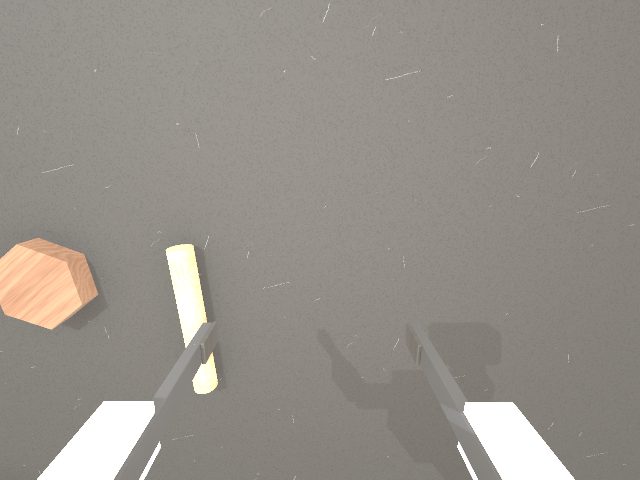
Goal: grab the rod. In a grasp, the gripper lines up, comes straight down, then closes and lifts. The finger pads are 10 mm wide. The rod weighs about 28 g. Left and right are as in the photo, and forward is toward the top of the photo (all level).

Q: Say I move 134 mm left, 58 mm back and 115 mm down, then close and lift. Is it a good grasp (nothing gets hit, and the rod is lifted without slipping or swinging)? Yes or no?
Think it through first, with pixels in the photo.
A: Open fingertips: [110, 318] and [213, 318]
Their height above the table: 8 mm
Way in: clear.
The fingers overlap it by 13 mm from their tips.
Width at the pads: 20 mm
Once gripped, the pads press on it head-on.
Weight: about 28 g
Center of mass: [193, 321], 1 mm horizontally from the middle of where it's gripped
The pads can hold that.
Answer: Yes

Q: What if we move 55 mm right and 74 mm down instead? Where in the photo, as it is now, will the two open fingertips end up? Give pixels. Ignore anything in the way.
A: [327, 272] and [452, 273]

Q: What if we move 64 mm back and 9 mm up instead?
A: [223, 453] and [400, 452]

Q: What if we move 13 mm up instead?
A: [209, 346] and [413, 347]

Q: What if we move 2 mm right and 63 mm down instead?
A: [248, 278] and [381, 280]

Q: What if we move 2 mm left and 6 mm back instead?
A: [214, 340] and [399, 341]

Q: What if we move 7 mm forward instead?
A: [216, 317] and [406, 318]

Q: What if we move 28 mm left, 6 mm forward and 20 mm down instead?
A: [176, 299] and [344, 301]
